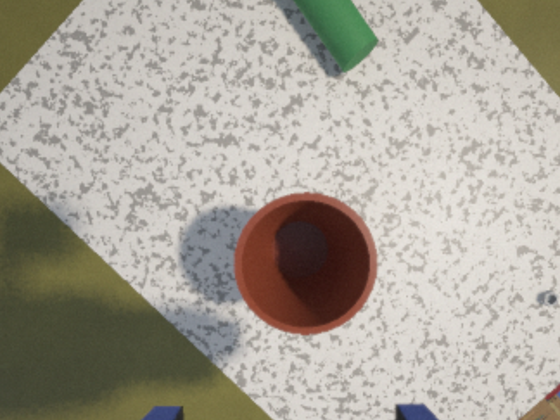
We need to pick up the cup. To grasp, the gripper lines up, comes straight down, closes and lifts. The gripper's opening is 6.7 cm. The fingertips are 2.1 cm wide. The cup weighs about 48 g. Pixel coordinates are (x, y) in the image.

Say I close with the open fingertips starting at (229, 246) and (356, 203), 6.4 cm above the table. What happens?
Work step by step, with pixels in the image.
Way in: clear.
The fingers overlap it by 2.0 cm from their tips.
Width at the pads: 6.1 cm
Once gripped, the pads press on it about 10° from head-on.
Weight: about 48 g
Center of mass: (302, 255), 2.0 cm horizontally from the middle of where it's gripped
The pads can hold that.
Answer: It's held firmly, and lifts cleanly.
